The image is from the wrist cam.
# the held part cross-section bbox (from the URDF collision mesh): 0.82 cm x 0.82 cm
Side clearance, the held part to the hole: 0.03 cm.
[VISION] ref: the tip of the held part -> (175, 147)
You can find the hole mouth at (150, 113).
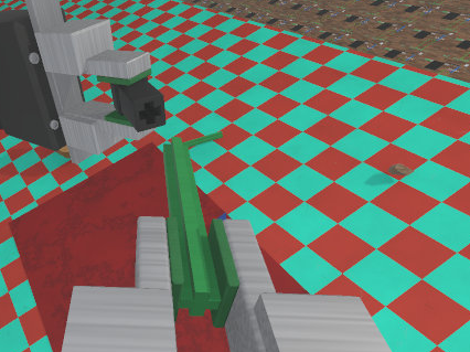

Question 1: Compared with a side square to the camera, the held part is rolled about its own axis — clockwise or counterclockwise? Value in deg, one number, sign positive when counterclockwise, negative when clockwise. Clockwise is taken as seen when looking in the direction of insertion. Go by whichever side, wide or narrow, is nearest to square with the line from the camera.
-15

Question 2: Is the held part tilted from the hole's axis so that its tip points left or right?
right

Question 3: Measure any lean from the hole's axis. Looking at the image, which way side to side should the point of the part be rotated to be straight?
Left

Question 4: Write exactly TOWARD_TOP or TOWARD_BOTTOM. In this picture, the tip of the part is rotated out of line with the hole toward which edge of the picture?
TOWARD_TOP

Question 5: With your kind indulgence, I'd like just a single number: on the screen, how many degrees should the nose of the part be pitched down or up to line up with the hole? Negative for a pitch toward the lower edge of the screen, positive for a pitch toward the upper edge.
-3°

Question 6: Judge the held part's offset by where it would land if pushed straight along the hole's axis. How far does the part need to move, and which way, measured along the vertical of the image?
3.0 mm toward the top

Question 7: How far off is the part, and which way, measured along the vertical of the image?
3.0 mm toward the bottom

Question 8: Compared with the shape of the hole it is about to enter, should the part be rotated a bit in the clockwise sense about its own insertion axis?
No

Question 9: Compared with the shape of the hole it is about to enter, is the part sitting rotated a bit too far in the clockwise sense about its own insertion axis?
Yes
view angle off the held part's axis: 28°
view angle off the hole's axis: 27°
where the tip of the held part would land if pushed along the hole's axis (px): (150, 121)
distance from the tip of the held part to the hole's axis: 3.0 mm
